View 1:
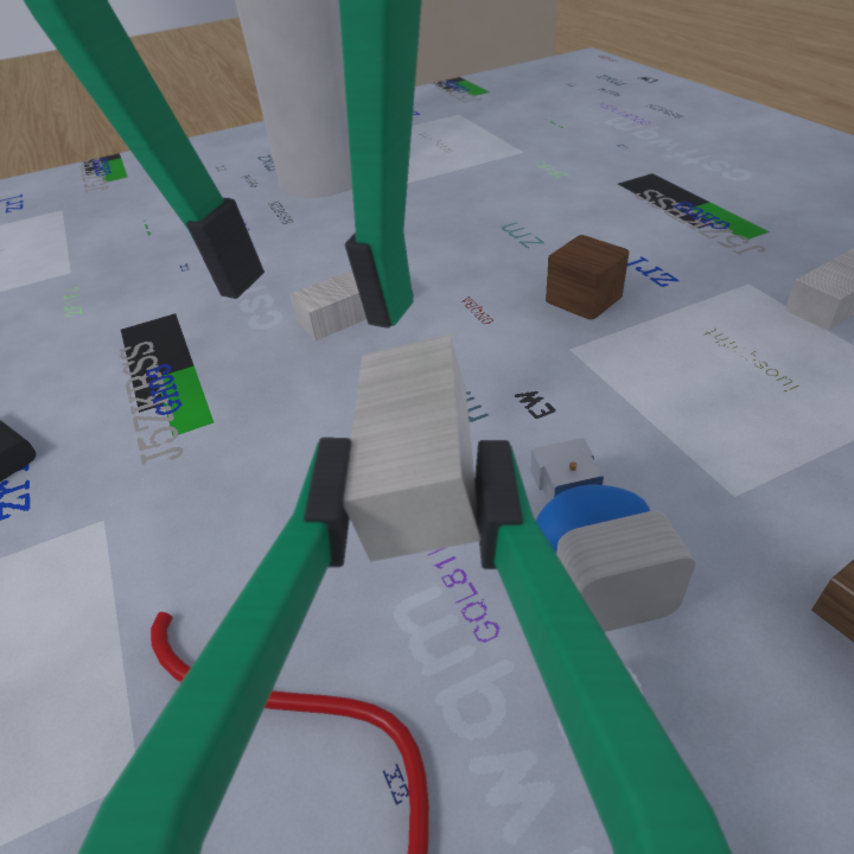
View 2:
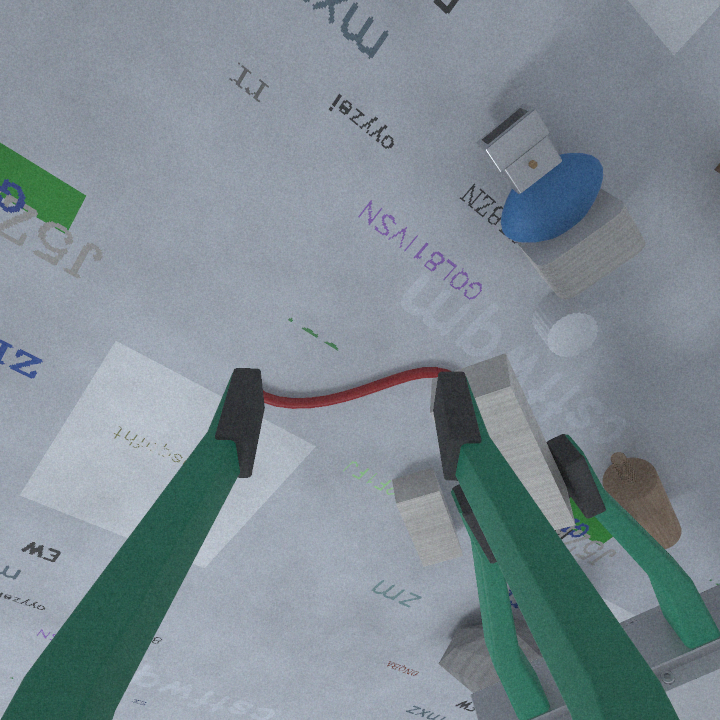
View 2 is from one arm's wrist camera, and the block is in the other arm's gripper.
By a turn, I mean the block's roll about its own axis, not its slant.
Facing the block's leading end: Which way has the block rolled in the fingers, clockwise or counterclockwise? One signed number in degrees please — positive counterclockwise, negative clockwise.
-16
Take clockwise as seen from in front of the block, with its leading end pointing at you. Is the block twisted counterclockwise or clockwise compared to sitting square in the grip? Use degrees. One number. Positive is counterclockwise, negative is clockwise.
-16
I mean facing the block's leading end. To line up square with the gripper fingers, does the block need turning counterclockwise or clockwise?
counterclockwise
